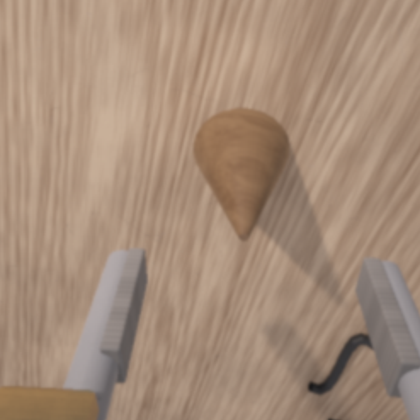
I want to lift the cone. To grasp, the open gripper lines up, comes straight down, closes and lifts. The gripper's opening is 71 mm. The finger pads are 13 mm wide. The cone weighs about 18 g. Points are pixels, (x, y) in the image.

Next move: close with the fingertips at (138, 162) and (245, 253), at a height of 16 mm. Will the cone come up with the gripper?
No
